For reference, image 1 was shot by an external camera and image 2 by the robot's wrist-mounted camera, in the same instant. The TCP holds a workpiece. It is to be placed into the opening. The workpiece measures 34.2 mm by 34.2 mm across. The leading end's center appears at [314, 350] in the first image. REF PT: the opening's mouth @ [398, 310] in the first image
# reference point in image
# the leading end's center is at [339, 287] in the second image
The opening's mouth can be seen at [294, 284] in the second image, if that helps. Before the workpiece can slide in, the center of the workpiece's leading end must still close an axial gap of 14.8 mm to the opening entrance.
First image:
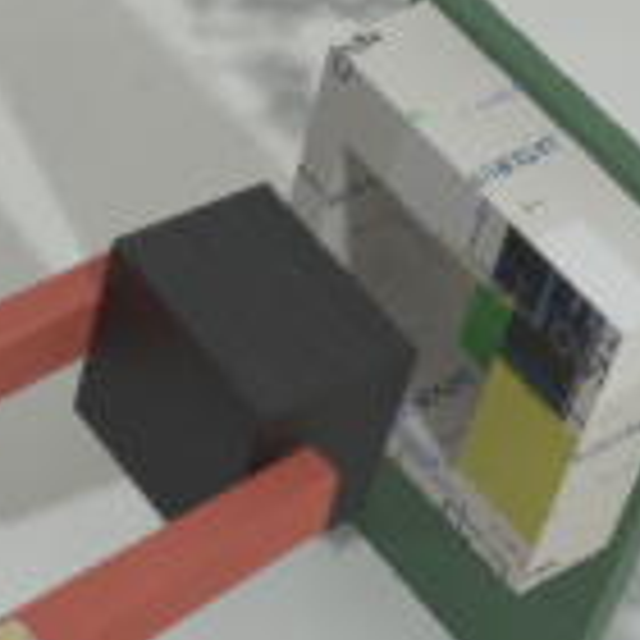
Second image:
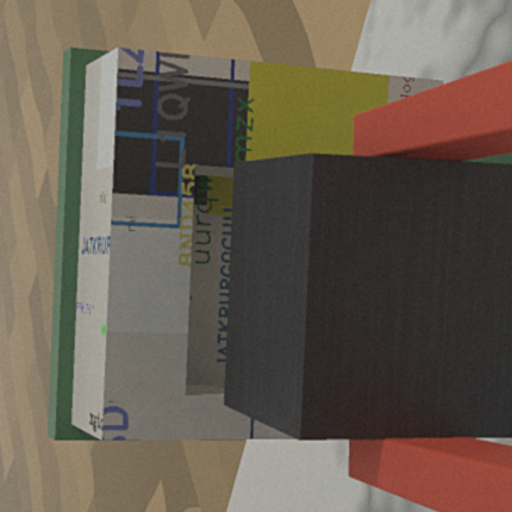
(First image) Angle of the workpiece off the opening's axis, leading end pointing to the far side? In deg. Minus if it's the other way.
1.4
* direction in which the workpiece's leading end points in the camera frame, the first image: [0.87, -0.34, 0.36]
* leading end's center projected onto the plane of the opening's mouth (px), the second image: [292, 284]
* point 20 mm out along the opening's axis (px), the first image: [283, 366]
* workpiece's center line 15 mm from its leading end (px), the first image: [224, 387]
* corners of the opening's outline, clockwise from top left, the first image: [343, 141], [511, 313], [452, 475], [297, 307]

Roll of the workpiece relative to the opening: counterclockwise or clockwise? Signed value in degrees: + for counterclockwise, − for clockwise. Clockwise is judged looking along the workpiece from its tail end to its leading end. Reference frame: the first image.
0.8

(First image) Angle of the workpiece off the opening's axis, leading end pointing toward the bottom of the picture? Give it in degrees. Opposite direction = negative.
3.3

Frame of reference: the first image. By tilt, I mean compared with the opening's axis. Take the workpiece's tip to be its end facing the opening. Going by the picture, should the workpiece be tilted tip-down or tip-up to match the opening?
tip-up
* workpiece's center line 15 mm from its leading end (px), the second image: [392, 294]
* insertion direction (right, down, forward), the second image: [-0.29, -0.02, 0.96]
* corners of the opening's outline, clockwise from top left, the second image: [194, 165], [396, 179], [387, 396], [185, 395]
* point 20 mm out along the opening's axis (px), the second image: [360, 288]
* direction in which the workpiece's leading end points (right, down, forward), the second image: [-0.24, -0.05, 0.97]
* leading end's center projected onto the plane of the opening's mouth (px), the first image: [399, 308]
